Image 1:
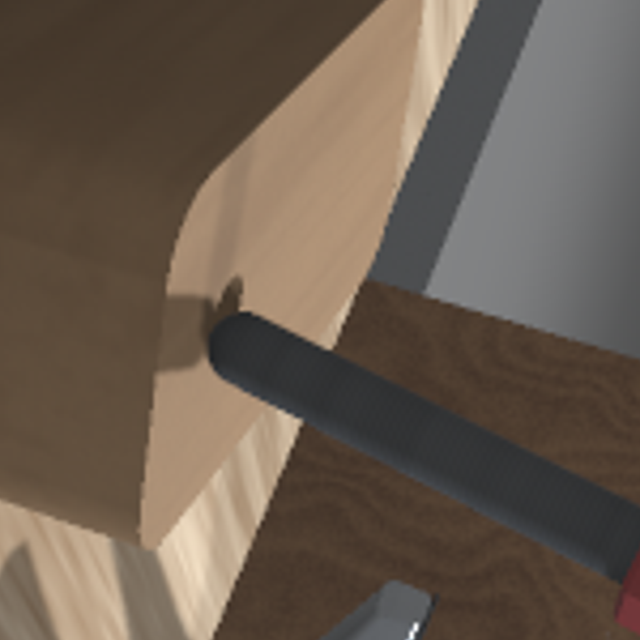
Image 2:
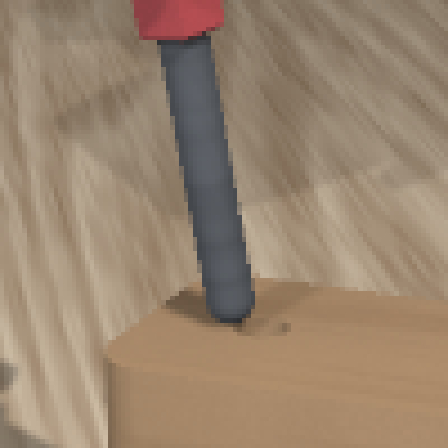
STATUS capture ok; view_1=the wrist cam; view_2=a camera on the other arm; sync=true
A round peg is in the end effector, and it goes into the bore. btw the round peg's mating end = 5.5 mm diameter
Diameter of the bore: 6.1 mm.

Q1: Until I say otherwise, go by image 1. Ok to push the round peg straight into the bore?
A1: Not yet. Tilt the round peg's back end 9° up in the image, pivoting on its tip. Move the round peg 1.8 mm up in the image and 3.1 mm away from the camera. Then push it straight in.
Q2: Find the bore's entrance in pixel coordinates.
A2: [227, 313]
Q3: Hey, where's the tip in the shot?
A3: [212, 333]
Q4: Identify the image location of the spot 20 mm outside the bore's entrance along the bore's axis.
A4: [478, 390]
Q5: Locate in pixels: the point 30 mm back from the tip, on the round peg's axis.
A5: [577, 518]
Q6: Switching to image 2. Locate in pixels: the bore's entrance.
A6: [262, 327]
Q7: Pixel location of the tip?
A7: [234, 321]
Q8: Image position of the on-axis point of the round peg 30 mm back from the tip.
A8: [189, 71]
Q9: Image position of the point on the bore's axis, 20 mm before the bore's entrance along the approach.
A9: [259, 155]
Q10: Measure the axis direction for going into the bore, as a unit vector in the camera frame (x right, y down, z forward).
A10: [0.01, 0.95, 0.31]
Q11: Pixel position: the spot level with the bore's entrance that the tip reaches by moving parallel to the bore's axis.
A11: [234, 323]
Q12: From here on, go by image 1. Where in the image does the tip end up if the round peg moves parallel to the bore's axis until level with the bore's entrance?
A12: [209, 332]
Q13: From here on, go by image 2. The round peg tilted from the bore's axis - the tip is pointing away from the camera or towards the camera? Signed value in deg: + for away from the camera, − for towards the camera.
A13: 5
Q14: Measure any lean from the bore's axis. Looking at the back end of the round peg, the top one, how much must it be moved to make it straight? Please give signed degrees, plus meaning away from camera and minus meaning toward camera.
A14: +5°
